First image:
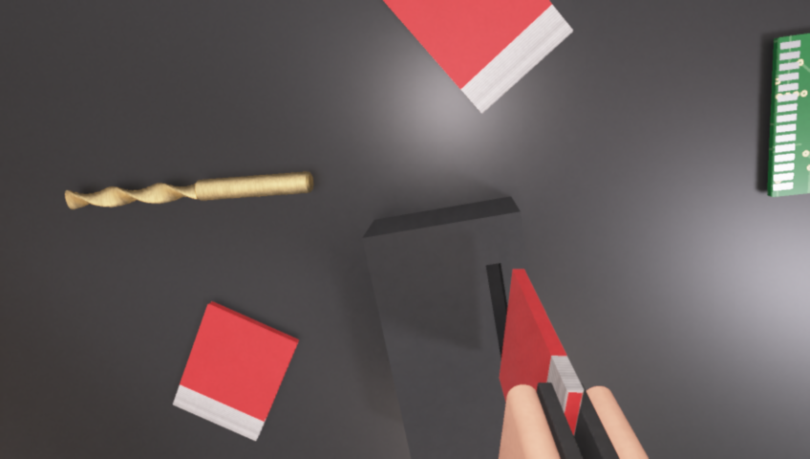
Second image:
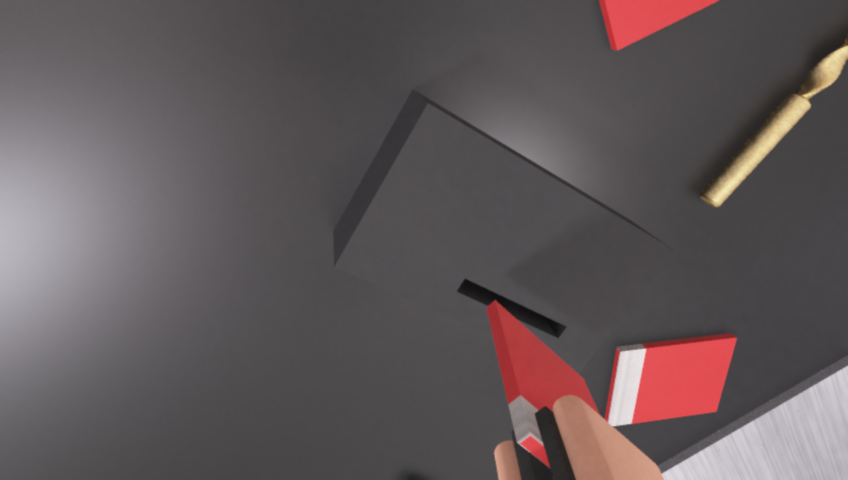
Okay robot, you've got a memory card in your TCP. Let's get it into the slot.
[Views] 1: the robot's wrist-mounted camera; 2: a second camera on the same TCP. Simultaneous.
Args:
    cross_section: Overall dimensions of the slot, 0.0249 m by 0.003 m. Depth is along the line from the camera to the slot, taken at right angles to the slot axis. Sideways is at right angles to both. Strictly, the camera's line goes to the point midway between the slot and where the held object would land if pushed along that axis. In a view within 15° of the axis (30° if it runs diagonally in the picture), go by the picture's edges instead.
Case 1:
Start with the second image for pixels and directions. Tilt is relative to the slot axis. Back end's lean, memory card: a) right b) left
b

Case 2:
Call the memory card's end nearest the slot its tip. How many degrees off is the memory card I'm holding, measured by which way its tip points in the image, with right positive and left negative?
8°
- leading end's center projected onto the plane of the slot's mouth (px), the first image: [506, 308]
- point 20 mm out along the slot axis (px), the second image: [555, 375]

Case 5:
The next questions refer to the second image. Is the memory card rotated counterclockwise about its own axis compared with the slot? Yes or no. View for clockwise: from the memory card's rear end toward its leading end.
no

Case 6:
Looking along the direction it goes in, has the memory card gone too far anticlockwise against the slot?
No
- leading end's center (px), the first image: [510, 325]
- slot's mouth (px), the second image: [513, 309]

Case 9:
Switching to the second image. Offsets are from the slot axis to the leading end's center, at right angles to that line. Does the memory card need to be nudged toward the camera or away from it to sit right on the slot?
Toward it

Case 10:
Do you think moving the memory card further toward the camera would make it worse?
No
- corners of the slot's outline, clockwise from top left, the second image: [464, 278], [567, 326], [558, 338], [456, 291]
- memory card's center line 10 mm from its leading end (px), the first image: [522, 358]
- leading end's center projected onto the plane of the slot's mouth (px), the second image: [521, 319]

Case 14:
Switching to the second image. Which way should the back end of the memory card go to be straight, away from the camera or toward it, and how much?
Away from the camera, 6 degrees.

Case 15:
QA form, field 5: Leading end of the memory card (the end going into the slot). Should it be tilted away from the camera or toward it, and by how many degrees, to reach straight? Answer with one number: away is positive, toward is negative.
-6°
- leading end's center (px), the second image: [536, 343]
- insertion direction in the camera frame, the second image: [-0.17, -0.40, 0.90]
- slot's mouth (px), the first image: [502, 321]
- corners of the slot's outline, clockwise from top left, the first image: [485, 265], [500, 262], [518, 373], [503, 375]
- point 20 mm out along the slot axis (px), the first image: [513, 372]
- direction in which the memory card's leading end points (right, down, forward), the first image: [0.00, -0.38, 0.92]
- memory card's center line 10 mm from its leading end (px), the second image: [548, 378]

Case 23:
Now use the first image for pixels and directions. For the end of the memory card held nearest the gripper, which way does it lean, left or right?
right

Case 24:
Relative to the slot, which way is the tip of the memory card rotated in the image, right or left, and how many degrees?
Left, 3 degrees
